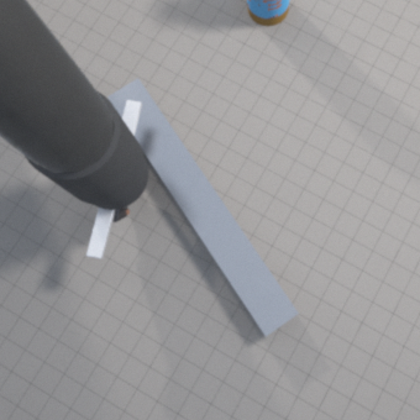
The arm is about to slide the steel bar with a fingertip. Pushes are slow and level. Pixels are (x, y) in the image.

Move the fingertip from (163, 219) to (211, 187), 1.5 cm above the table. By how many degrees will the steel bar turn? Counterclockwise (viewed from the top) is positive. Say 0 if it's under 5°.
-20
